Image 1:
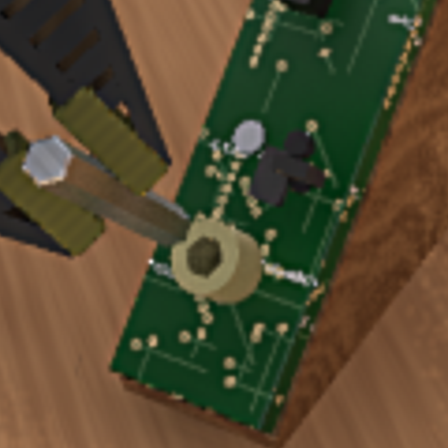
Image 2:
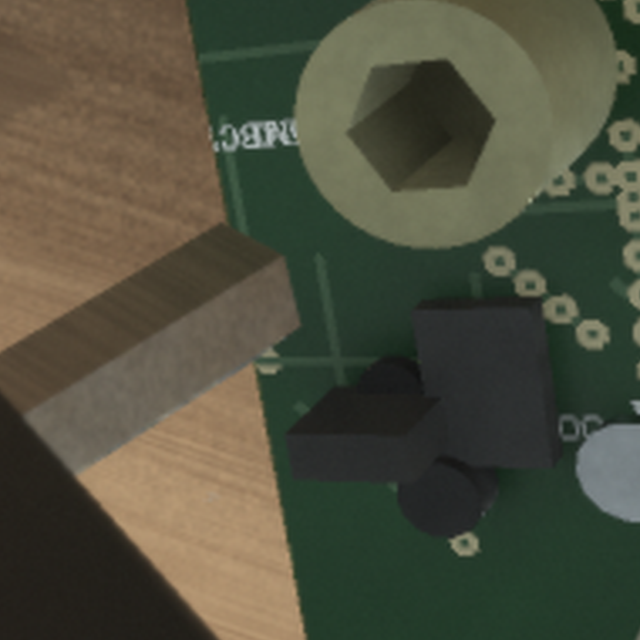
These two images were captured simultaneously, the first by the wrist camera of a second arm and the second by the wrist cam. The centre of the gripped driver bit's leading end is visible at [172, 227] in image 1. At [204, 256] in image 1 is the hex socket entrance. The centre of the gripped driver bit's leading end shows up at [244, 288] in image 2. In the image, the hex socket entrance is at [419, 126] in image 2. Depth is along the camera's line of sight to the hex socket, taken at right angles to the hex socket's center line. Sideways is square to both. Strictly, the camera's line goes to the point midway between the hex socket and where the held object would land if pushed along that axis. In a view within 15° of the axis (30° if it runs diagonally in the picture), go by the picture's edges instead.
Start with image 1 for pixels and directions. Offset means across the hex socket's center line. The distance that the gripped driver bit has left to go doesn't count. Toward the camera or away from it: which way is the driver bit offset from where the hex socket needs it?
Toward
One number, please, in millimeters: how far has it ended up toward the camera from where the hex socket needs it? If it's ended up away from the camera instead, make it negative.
+2.0 mm
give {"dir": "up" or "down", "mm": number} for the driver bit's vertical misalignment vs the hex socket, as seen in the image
{"dir": "up", "mm": 2.3}
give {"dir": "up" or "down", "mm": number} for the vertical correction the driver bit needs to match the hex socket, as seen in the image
{"dir": "down", "mm": 2.3}
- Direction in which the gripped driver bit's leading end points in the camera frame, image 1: [0.11, 0.14, 0.98]
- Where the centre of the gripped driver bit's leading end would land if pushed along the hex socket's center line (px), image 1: [220, 247]
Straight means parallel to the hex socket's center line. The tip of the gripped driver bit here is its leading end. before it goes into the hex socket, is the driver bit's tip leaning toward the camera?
no
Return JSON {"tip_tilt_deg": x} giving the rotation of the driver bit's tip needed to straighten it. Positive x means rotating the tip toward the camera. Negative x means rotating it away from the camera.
{"tip_tilt_deg": 12}
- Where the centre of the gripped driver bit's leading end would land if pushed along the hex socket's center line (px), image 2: [381, 173]
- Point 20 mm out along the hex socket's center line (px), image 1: [137, 228]
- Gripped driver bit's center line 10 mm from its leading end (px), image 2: [94, 380]
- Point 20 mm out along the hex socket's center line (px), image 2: [228, 284]
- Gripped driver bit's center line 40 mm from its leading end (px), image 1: [67, 171]
